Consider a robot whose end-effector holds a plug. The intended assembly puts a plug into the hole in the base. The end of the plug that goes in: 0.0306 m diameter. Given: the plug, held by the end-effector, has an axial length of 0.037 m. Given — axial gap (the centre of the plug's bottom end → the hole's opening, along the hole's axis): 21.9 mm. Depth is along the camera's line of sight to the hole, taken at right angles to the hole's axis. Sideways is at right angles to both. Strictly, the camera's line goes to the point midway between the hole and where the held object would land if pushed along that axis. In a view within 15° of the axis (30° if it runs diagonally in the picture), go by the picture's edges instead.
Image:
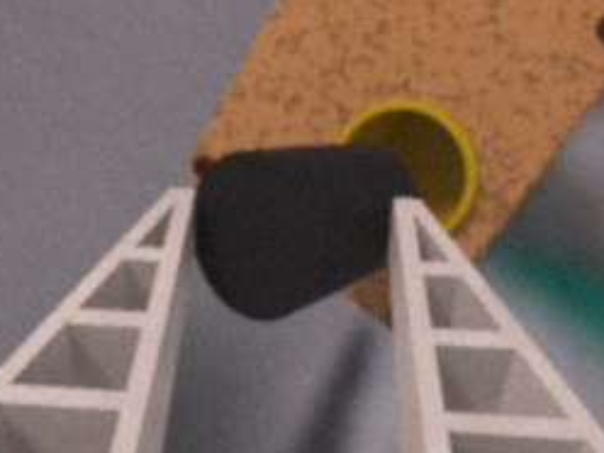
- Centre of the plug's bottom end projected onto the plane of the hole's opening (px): (391, 193)

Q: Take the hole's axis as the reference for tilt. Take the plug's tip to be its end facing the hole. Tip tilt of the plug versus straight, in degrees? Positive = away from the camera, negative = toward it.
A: -16°

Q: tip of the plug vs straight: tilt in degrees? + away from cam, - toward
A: -16°
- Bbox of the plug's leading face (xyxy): [314, 143, 420, 268]
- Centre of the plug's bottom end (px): (364, 206)

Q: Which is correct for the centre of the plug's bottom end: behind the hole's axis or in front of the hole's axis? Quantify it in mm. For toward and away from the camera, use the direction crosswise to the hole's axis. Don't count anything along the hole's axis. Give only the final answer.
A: Behind, 3.7 mm
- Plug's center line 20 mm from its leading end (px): (307, 221)
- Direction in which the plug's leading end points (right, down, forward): [0.68, -0.17, 0.71]
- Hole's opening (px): (399, 174)
